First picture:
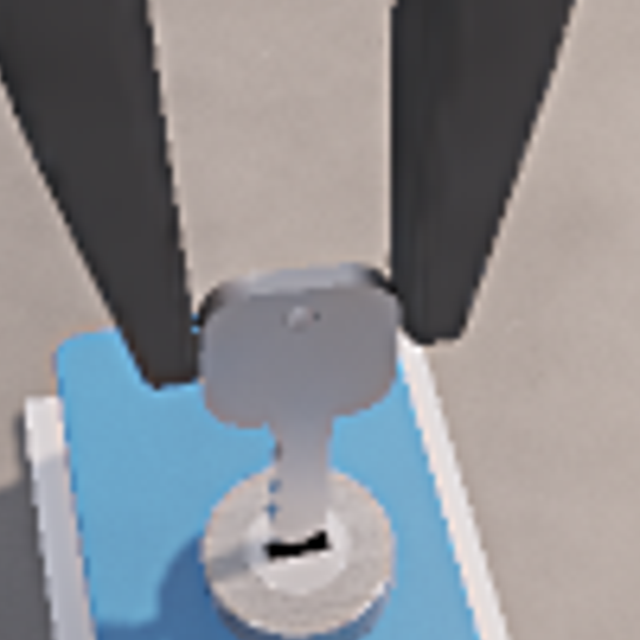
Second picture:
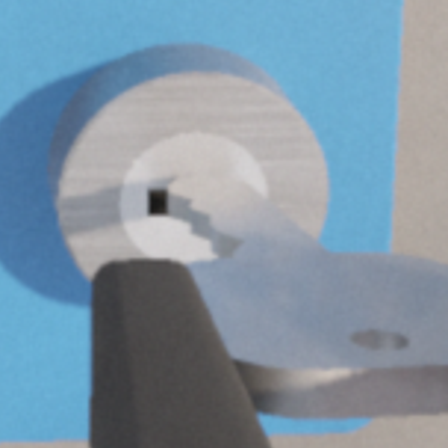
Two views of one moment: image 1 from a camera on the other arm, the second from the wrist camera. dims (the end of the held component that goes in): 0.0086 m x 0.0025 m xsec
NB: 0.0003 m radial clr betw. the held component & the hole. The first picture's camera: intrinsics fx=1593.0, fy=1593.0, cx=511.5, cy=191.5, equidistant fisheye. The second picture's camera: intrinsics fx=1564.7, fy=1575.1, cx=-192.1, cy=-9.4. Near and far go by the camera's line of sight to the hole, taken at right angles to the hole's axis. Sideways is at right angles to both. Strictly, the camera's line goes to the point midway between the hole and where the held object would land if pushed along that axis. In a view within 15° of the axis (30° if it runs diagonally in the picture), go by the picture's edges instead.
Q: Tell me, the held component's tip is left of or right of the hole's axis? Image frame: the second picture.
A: Right

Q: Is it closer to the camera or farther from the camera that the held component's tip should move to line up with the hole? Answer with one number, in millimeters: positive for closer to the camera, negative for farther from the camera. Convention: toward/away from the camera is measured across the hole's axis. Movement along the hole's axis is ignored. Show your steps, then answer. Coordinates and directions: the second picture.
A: The second picture: tip at x=194, y=187, hole at x=193, y=201
The first picture: tip at x=295, y=535, hole at x=297, y=546
Let g be the gap along the axis, d the offset away from the second picture's camera, and s the offset to the right in the second picture
s ≈ 0.6 mm
In the second picture it looks -1.1 mm out along the axis: 0.44 g + 0.9 d = -1.1
In the first picture it looks 1.6 mm out along the axis: 0.44 g - 0.77 d + 0.46 s = 1.6
Solving: g = 0.5 mm, d = -1.5 mm
=> -1.5

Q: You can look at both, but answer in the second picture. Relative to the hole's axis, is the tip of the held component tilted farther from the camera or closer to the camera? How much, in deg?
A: Farther, 5°

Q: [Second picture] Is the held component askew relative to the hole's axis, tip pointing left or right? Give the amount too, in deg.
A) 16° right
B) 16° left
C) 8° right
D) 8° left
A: D
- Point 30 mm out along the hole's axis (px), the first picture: x=287, y=440
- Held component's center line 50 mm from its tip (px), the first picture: x=300, y=287
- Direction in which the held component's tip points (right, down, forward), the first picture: [-0.11, 0.73, 0.67]
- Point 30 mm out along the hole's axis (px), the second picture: x=265, y=352
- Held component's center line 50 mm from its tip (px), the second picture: x=399, y=382
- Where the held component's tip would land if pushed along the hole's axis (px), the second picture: x=193, y=186
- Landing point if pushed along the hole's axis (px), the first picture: x=295, y=536

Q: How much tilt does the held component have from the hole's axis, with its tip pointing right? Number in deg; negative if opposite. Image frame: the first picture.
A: -4

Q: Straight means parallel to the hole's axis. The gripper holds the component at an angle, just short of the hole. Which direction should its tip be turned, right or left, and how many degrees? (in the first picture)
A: Right, 4 degrees
